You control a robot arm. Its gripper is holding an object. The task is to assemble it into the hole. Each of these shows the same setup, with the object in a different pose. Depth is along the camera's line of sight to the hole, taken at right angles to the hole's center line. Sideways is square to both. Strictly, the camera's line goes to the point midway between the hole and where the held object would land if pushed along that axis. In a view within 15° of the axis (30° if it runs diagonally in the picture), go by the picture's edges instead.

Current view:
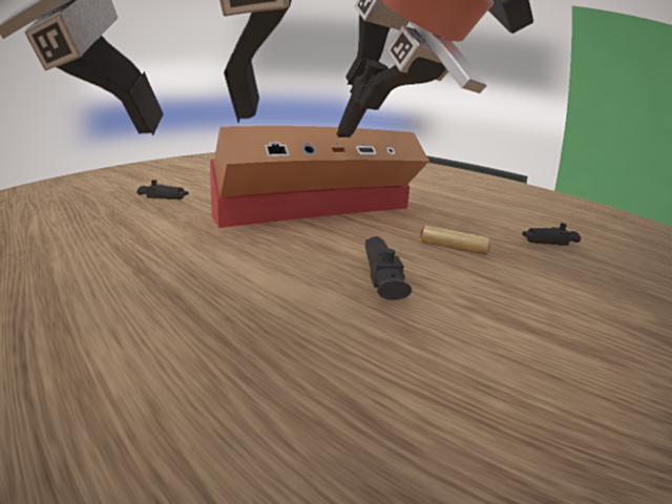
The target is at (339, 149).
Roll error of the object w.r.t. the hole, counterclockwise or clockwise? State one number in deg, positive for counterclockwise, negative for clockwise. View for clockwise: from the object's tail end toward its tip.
0

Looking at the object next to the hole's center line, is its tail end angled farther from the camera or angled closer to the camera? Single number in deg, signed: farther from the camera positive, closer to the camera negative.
5

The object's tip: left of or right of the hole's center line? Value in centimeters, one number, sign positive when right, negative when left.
-0.24

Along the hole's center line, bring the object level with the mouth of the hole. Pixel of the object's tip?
(337, 144)

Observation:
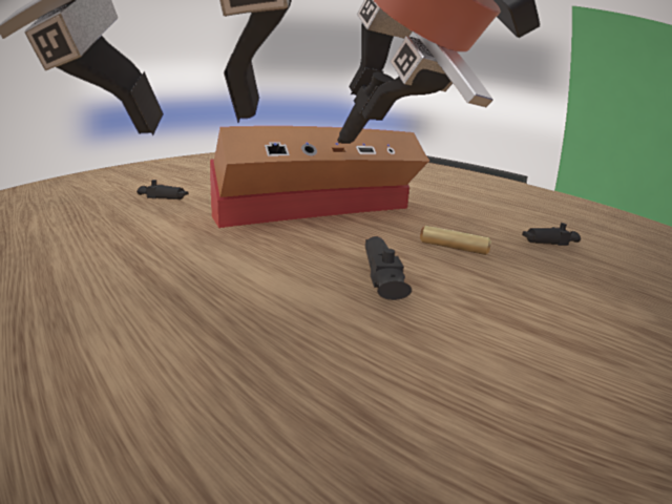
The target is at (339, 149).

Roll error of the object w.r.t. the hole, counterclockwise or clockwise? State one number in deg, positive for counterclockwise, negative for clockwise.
0

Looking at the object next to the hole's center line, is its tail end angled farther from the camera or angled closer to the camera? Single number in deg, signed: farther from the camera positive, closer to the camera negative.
0

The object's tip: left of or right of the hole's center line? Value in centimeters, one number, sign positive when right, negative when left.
0.00

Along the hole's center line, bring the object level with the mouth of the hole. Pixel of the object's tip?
(339, 149)

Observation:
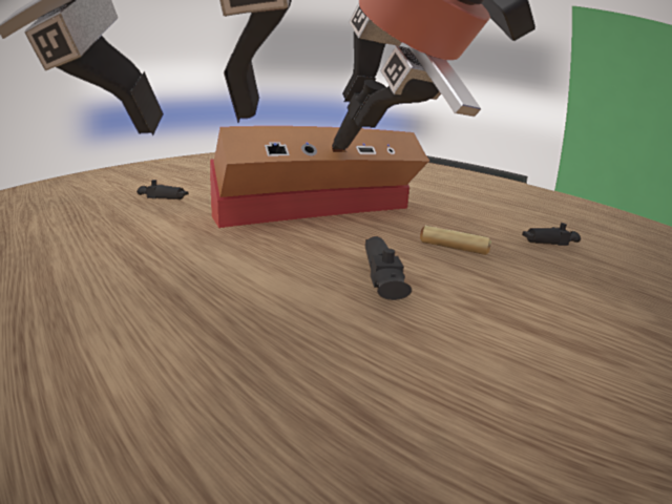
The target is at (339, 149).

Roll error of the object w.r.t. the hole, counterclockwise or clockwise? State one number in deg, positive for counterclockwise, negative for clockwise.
-4

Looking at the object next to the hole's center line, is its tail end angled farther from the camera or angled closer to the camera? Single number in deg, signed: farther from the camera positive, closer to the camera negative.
-1

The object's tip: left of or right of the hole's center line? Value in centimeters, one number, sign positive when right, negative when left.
-0.10

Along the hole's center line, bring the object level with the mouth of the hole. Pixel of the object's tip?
(337, 149)

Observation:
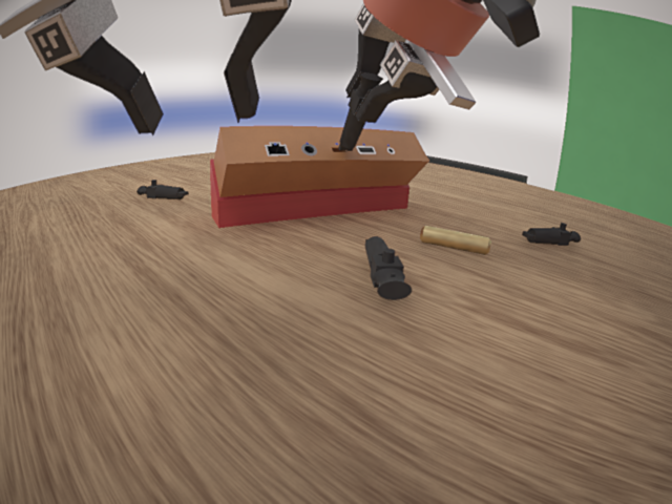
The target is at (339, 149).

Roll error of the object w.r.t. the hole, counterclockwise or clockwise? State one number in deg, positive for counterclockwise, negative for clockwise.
-4

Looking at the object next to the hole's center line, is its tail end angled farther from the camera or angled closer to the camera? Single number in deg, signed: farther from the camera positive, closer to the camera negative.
5

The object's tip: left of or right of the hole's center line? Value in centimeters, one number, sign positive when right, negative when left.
0.35

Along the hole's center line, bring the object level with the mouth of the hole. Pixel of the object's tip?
(344, 151)

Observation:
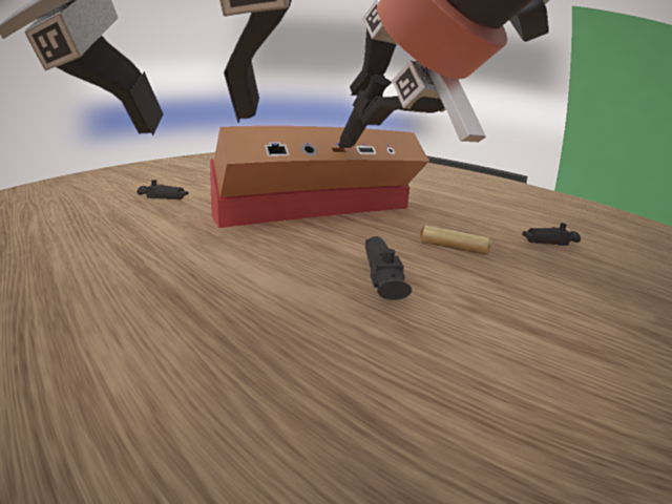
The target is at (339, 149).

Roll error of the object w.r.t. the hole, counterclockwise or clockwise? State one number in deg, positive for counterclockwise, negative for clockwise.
2

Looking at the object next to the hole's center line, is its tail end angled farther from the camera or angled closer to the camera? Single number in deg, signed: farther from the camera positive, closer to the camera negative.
3

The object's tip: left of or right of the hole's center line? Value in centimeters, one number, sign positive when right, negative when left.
0.20

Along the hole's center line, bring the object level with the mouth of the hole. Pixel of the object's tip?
(342, 149)

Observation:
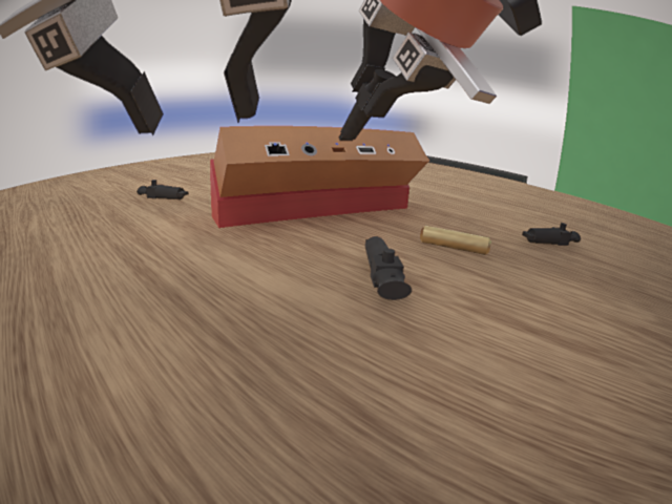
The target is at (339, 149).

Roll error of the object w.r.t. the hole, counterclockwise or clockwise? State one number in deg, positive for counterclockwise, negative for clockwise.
0

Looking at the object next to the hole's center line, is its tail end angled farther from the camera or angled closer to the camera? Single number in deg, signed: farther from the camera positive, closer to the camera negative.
0

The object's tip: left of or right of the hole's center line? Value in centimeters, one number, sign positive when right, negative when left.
0.00

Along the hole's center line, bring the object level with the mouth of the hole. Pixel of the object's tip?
(339, 149)

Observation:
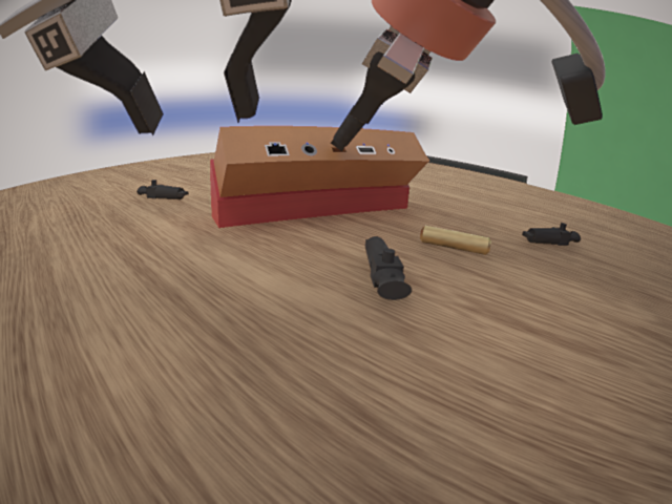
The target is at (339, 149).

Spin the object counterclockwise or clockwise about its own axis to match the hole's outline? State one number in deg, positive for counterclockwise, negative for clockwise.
42

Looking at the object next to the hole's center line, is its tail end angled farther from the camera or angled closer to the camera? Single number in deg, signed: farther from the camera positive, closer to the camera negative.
9

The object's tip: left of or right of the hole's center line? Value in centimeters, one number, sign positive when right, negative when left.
-0.26

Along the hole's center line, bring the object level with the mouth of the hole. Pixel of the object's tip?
(335, 148)

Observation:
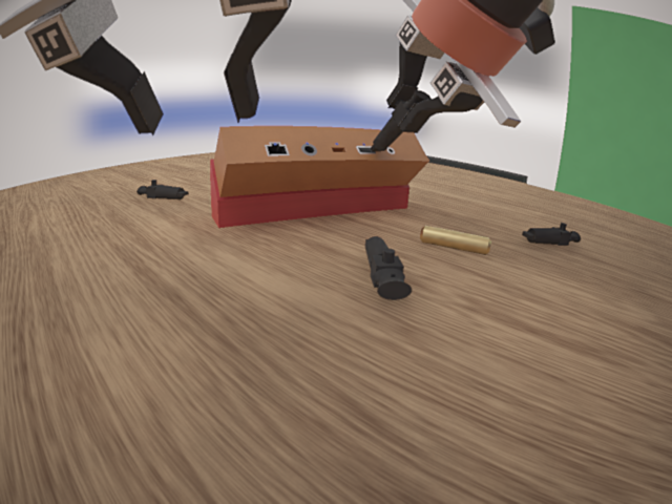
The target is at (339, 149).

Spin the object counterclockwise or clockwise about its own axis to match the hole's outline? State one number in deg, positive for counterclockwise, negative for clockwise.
-7

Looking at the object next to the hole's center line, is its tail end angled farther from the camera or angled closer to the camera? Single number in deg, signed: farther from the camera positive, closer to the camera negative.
4

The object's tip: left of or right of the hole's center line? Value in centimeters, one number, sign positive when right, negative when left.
2.11

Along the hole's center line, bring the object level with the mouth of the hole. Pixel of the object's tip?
(374, 151)
